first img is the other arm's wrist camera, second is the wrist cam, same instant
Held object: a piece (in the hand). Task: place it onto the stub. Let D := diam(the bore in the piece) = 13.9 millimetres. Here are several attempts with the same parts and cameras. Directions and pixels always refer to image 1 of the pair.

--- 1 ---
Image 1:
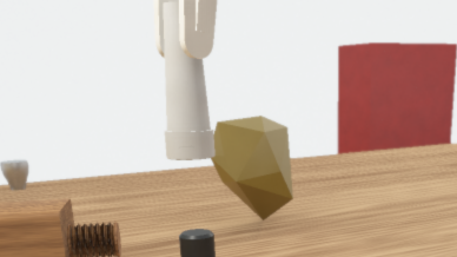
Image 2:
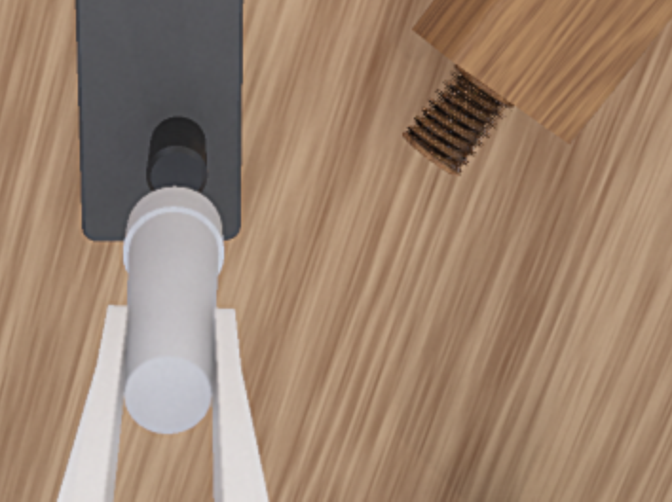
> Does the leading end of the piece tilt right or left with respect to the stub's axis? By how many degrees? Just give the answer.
0°
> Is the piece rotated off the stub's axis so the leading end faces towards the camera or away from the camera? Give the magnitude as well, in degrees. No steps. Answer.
0°
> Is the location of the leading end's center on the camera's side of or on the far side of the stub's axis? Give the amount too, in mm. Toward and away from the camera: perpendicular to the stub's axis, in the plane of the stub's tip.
0.0 mm

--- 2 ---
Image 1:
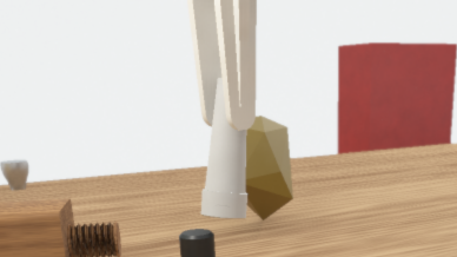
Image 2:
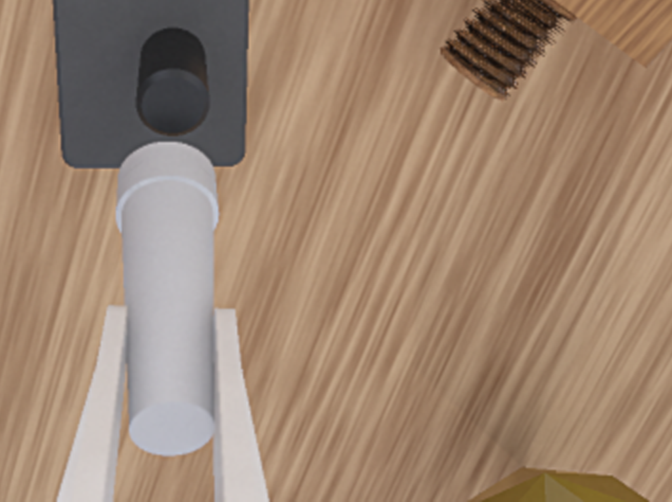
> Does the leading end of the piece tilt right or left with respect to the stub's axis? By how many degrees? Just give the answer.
7° left
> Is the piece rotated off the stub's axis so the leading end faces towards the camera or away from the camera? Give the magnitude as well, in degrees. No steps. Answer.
7° towards
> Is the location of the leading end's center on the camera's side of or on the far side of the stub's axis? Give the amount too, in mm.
6.6 mm to the far side

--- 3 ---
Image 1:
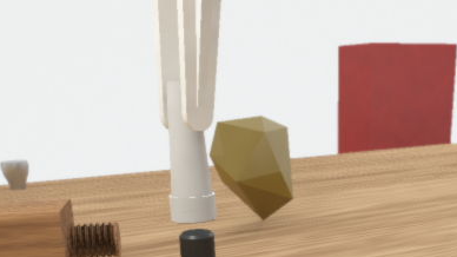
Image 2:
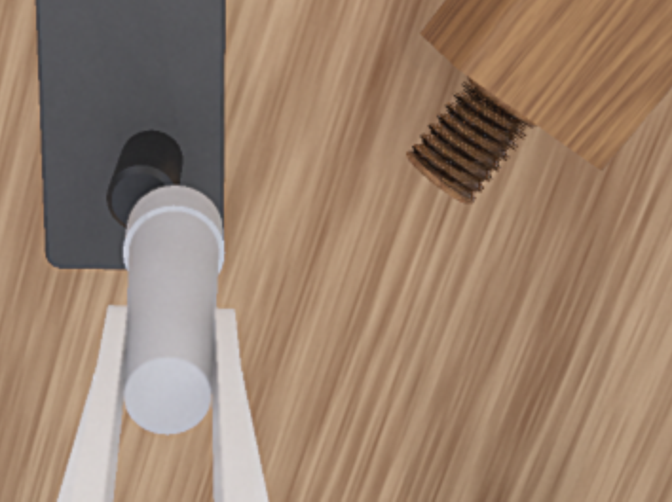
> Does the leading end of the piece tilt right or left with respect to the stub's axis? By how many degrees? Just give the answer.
1° right
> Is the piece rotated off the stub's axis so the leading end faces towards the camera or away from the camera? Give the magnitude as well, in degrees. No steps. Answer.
2° towards
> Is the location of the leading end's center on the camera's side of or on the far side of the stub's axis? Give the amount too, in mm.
7.4 mm to the far side
